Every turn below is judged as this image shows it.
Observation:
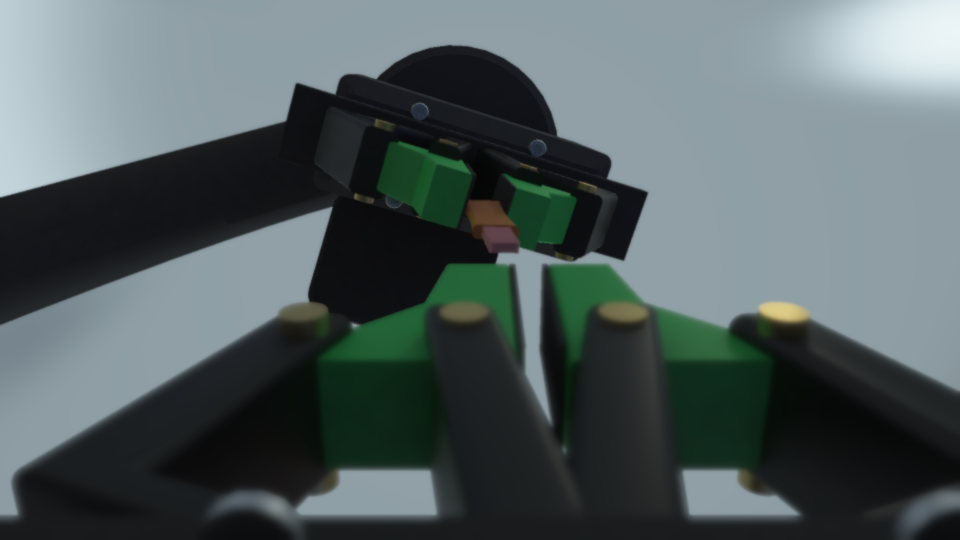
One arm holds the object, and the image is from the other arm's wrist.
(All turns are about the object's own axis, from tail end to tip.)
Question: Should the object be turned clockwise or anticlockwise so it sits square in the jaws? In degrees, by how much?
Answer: Clockwise, 15.2°
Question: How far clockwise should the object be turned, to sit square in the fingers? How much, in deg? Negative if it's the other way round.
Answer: 15.2
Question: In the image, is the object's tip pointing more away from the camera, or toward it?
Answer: Toward
